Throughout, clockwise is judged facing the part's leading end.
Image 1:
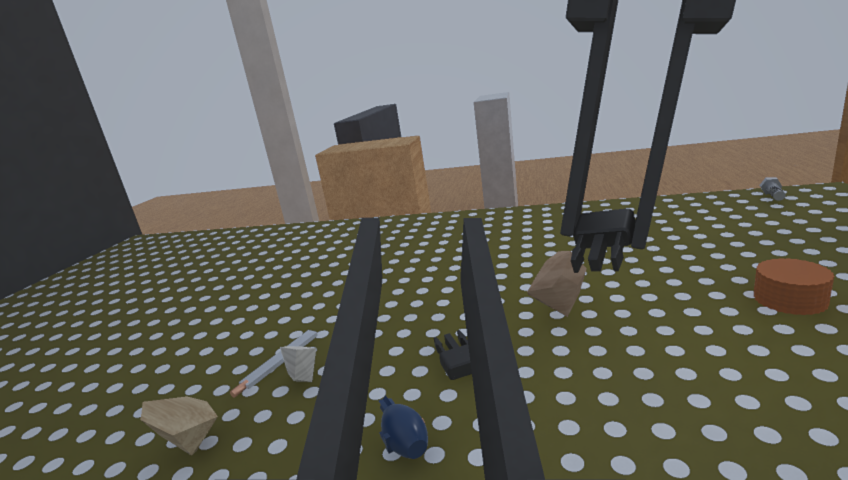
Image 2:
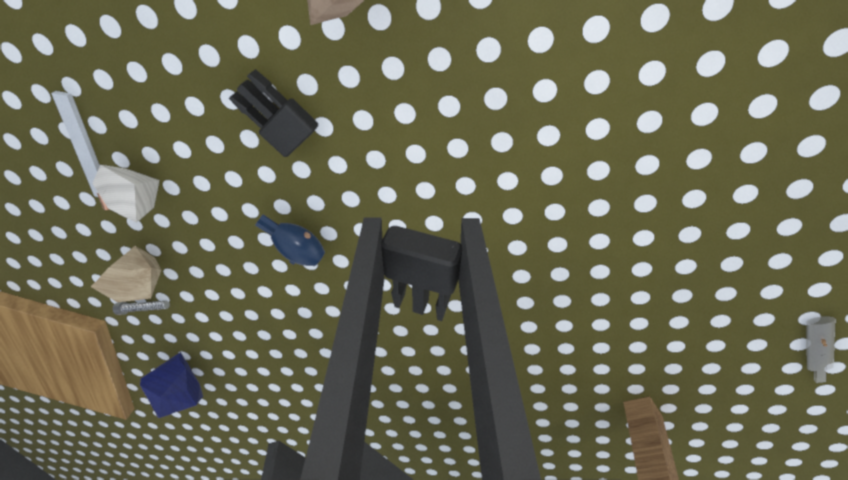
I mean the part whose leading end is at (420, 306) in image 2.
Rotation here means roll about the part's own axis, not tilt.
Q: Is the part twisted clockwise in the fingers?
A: no
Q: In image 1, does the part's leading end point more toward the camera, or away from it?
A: toward
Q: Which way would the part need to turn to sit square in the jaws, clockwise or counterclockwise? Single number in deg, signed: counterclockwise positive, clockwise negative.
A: -18.6
